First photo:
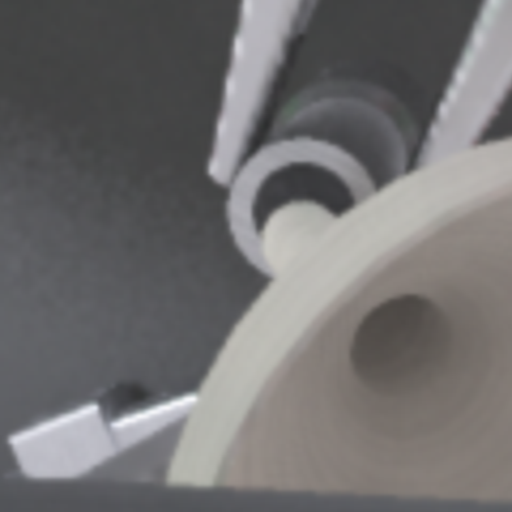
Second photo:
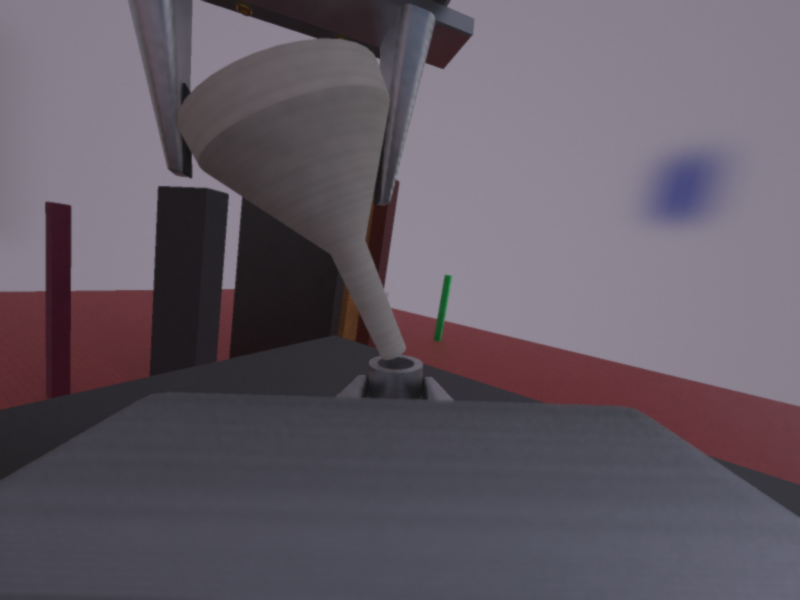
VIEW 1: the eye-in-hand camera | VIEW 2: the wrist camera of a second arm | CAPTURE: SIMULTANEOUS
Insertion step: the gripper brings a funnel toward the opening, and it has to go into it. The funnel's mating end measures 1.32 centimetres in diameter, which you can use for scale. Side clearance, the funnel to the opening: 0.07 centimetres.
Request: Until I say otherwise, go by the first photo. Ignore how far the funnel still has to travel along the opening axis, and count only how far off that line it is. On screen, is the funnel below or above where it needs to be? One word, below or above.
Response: below
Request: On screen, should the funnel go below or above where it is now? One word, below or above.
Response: above
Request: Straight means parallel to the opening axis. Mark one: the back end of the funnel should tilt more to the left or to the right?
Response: left
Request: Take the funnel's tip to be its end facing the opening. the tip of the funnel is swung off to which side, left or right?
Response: left
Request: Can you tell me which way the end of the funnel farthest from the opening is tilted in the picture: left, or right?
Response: Right
